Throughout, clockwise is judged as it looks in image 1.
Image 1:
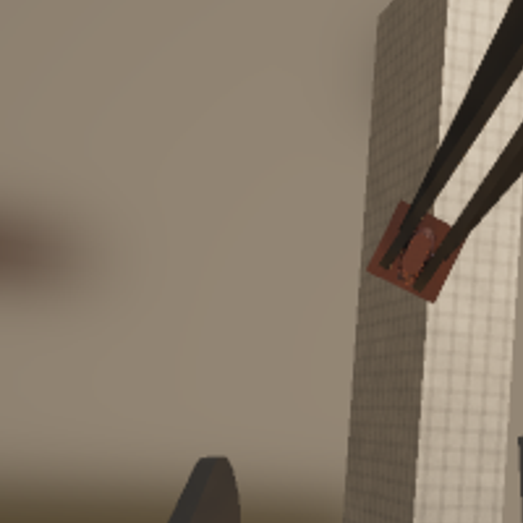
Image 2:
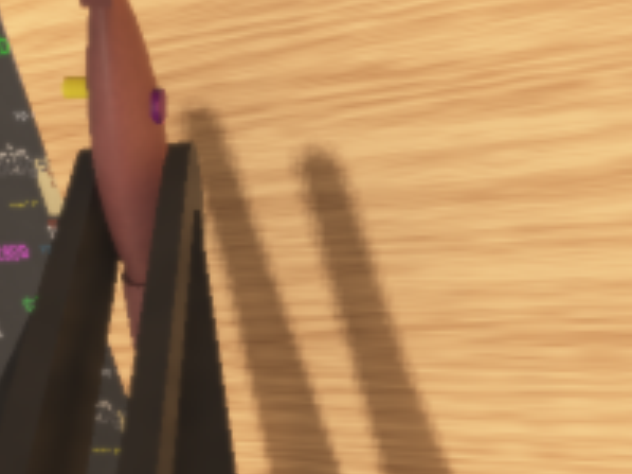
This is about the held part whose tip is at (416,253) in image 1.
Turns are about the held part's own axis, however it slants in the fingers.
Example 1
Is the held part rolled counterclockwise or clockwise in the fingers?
counterclockwise
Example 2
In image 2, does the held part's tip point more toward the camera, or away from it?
away
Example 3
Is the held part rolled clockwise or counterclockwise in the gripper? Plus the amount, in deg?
8° counterclockwise
